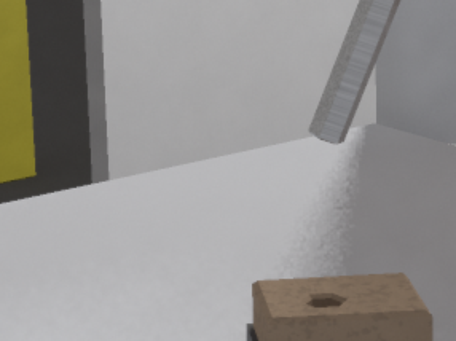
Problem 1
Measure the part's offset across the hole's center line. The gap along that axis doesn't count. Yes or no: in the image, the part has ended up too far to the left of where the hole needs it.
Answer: No
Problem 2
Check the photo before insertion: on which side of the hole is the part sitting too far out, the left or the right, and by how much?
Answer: The right, 0.7 mm
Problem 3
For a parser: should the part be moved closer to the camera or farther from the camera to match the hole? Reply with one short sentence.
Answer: It should be moved farther from the camera.
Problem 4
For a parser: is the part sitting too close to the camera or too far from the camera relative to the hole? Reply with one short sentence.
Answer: It is too close to the camera.
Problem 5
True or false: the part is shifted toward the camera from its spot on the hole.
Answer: True
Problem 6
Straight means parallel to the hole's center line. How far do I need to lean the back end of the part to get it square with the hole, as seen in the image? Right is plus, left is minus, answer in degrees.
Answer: -22°
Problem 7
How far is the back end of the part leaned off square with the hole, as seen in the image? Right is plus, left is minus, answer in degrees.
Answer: 22°
